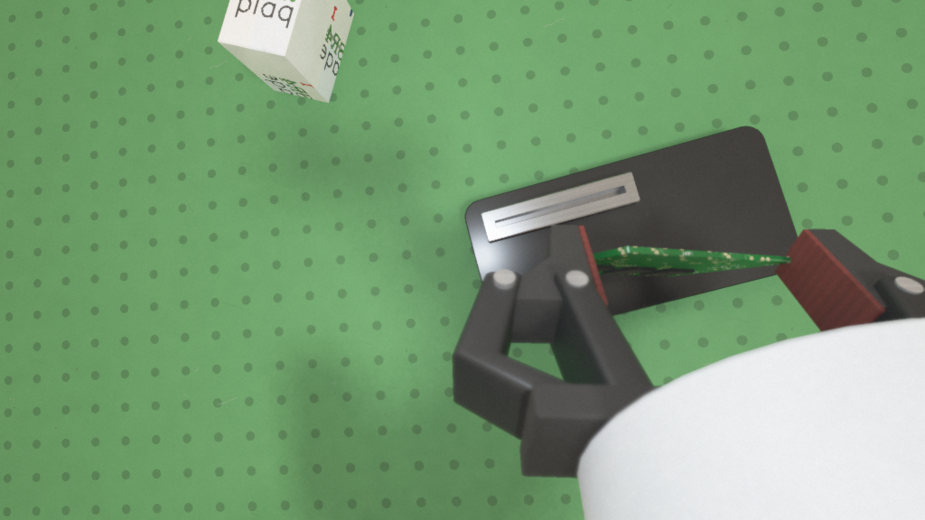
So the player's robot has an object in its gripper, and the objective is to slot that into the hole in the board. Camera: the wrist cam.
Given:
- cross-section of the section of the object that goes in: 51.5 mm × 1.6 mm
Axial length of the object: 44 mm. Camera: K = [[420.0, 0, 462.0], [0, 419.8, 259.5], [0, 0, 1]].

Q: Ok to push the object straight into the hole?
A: No. Tilt the object's upper end 23 degrees to the left and 3 degrees toward the bottom of the picture, pivoting on its lower end. Twist it 15 degrees anticlockwise, as seen from its upper end. Shift the object 12 mm to the left and 27 mm toward the top of the picture. Then push it straight in.

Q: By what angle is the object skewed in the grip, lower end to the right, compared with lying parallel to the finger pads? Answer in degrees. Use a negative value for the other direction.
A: -19

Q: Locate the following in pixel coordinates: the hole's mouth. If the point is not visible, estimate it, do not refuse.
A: (559, 206)

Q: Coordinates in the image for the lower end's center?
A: (604, 272)

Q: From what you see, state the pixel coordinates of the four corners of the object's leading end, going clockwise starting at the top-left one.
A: (537, 266), (663, 272), (664, 276), (537, 271)

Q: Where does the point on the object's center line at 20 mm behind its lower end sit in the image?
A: (646, 265)

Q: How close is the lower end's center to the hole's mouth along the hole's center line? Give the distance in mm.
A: Unclear from nearly end-on: about 10 to 29 mm. A side view would settle it.

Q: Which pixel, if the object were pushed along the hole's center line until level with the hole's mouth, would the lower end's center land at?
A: (590, 274)

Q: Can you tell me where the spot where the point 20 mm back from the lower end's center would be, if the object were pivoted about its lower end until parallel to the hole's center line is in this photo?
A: (620, 269)

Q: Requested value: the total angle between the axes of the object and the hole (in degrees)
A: 23
